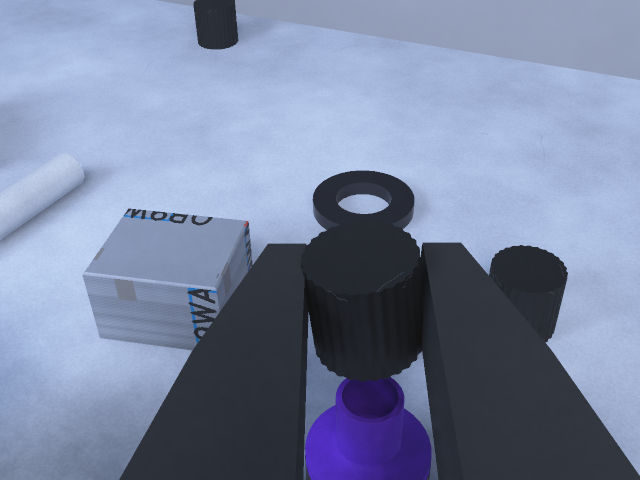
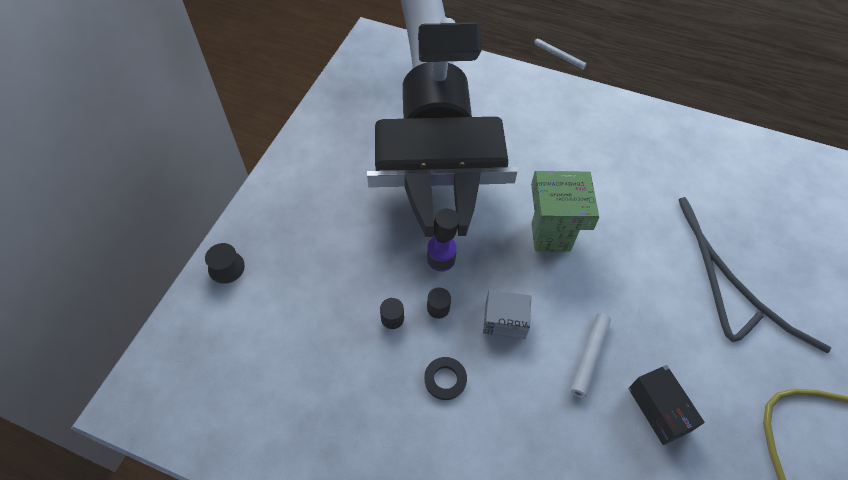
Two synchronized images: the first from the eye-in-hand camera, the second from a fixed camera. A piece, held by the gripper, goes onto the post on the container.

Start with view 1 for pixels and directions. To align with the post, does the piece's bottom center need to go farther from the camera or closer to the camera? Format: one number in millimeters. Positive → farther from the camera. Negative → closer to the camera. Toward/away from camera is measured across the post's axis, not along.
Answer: -2.1
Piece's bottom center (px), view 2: [444, 231]
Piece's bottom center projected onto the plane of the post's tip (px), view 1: [367, 387]
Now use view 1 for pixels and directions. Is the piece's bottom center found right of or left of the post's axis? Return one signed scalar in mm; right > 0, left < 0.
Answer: -0.6
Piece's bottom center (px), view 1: [368, 340]
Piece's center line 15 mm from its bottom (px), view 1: [362, 279]
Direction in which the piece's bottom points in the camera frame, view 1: [0.11, 0.80, 0.59]
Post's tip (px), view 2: [442, 237]
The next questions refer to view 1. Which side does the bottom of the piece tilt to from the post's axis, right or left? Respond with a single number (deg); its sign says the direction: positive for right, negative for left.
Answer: +6
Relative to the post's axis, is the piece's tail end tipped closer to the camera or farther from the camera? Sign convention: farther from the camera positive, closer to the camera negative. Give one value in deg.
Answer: 0
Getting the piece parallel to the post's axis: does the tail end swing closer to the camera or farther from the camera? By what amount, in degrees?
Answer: 0°
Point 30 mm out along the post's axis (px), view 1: [374, 281]
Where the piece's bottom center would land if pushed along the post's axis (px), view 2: [443, 239]
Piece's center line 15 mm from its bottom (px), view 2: [446, 221]
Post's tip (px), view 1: [370, 396]
